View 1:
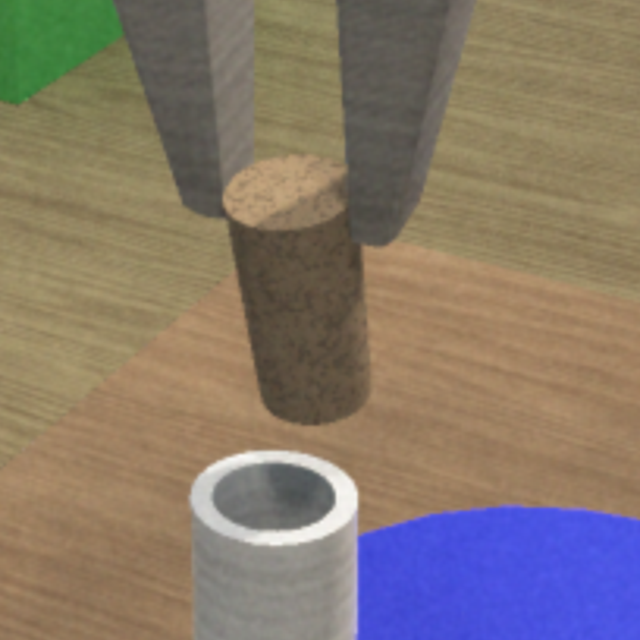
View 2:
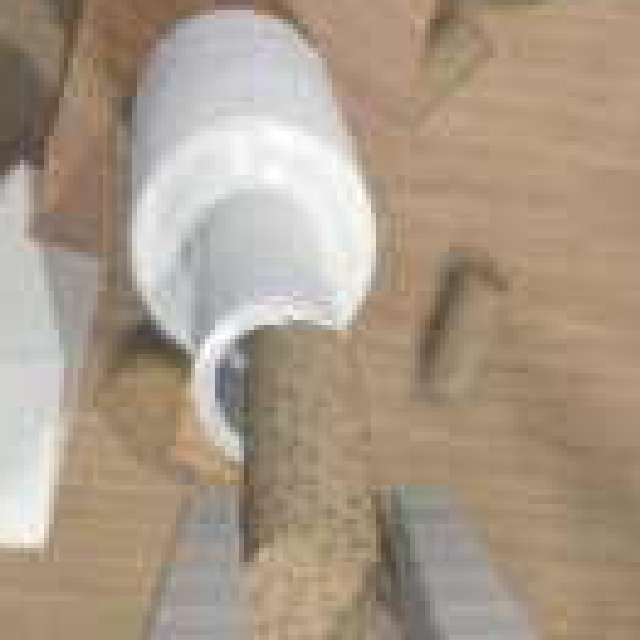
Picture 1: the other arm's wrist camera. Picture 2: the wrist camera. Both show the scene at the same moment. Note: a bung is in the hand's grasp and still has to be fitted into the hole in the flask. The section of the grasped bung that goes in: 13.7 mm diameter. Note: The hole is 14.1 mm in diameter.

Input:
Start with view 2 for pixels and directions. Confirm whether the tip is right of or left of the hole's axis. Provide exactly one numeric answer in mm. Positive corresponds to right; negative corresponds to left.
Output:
3.5

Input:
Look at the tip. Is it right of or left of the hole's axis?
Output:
right

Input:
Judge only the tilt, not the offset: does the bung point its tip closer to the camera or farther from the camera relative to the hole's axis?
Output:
closer

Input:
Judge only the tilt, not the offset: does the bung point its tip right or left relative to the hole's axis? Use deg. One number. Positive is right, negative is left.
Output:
5

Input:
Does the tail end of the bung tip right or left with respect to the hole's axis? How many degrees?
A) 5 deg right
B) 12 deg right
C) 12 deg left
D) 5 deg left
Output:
D

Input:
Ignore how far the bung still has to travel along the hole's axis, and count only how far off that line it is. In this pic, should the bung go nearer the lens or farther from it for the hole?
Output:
Farther

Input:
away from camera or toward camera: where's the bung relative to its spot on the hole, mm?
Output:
toward camera, 7.0 mm

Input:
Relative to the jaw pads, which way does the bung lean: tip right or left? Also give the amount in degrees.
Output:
3 deg right
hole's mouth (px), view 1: (273, 496)
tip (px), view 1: (316, 389)
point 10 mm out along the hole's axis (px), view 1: (273, 420)
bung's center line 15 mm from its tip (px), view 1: (301, 281)
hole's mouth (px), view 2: (273, 385)
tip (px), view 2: (302, 373)
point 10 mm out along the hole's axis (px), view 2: (281, 442)
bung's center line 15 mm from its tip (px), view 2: (310, 489)
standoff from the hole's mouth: 10.3 mm
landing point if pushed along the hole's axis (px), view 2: (292, 320)
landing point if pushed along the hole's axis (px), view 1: (316, 466)

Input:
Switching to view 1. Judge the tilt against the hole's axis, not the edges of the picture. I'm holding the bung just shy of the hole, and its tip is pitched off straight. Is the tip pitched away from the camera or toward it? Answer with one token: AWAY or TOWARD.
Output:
AWAY

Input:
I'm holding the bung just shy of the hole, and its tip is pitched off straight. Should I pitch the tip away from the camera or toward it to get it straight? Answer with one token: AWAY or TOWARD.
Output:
TOWARD
